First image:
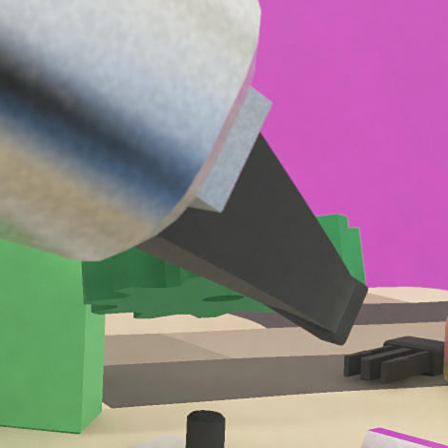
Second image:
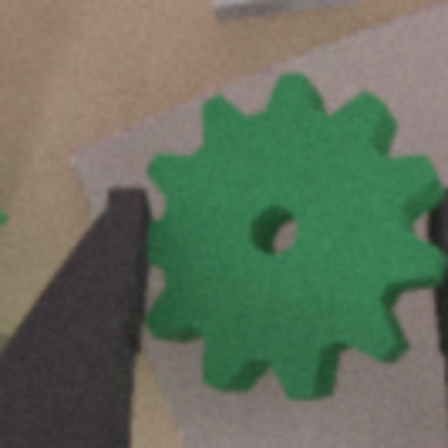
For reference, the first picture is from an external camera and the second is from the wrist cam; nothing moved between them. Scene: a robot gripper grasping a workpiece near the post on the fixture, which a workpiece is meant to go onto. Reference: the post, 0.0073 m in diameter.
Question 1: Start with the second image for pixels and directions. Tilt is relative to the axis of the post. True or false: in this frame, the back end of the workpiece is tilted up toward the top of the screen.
True

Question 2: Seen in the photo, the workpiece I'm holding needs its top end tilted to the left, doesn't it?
No

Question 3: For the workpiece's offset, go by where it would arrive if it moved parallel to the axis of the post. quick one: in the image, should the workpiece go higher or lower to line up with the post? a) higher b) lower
b

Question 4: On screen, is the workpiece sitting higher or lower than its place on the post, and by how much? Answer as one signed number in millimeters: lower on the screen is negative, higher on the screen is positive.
+1.7 mm

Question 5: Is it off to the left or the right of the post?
right

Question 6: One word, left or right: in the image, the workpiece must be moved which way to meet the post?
left
